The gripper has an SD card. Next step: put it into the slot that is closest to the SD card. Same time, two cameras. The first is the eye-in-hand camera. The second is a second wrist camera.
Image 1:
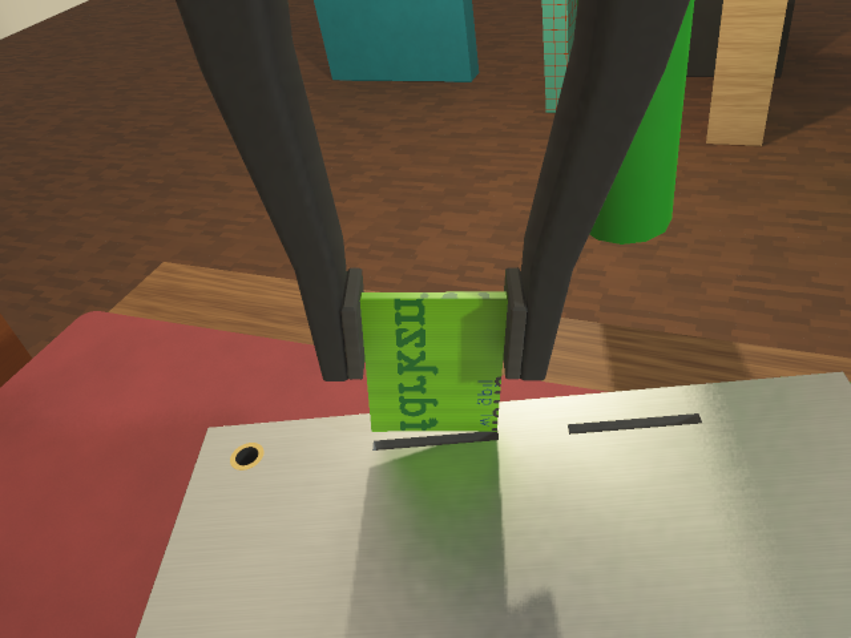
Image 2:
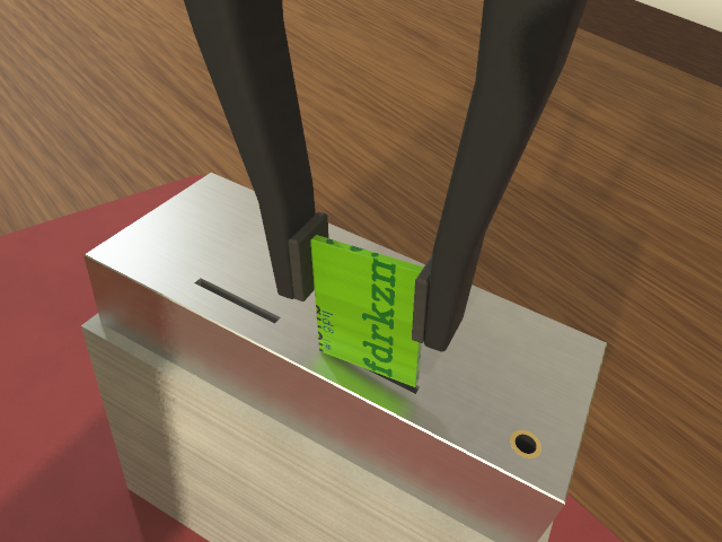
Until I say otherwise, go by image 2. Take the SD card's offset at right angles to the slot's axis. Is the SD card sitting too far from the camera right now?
No
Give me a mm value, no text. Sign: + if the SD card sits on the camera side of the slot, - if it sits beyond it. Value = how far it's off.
1
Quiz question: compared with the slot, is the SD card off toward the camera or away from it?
Toward it
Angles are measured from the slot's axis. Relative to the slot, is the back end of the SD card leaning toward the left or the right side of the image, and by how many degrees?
Toward the left side, 8 degrees
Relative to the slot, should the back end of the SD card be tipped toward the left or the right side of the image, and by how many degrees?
Toward the right side, 8 degrees
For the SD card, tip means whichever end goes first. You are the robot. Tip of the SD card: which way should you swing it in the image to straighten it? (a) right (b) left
b
